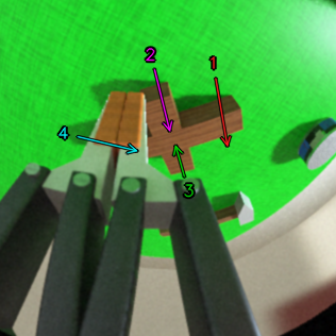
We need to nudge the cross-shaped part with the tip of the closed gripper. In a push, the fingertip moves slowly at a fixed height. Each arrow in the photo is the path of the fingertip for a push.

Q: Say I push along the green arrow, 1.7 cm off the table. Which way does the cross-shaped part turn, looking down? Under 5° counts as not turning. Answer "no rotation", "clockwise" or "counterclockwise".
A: no rotation

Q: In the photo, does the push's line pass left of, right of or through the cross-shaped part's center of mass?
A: Through it

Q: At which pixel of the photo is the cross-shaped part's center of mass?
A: (169, 133)

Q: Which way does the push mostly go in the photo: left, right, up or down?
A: up

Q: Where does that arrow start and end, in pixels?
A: From (184, 176) to (175, 146)
